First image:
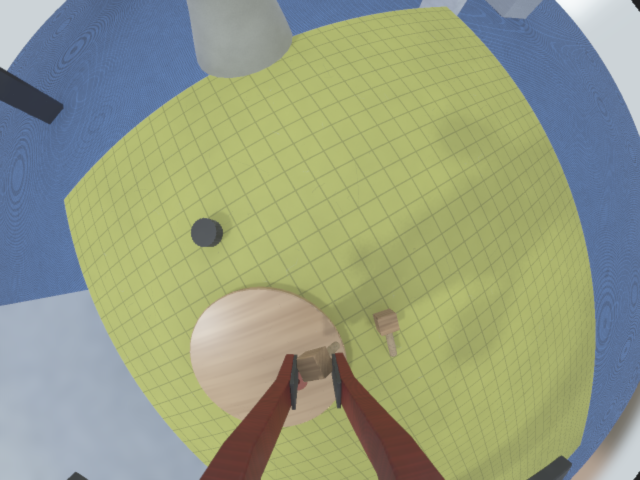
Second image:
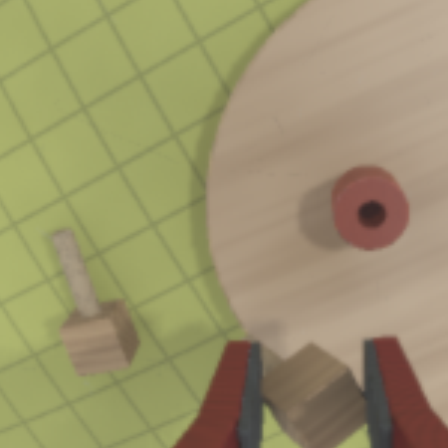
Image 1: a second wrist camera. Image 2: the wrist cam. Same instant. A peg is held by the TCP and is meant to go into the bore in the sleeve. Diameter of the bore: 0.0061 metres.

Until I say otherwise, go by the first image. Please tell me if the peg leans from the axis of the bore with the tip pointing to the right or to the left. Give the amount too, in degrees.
Right, 29°
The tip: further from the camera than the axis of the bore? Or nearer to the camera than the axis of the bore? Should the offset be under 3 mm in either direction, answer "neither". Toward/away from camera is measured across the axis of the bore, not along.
Nearer
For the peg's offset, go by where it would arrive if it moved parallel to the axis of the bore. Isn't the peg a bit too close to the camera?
Yes
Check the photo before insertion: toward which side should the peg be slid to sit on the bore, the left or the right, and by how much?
The left, 27.2 mm
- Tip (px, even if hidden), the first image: (336, 345)
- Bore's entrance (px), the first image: (295, 381)
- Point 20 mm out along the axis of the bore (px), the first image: (293, 397)
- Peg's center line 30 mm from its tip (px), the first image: (313, 365)
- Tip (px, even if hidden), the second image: (246, 347)
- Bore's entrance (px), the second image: (371, 214)
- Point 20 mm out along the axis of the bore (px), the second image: (382, 243)
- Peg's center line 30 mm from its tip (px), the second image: (318, 404)
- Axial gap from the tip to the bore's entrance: 0.32 cm
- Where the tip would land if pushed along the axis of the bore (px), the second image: (247, 340)
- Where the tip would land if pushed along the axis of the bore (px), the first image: (335, 343)
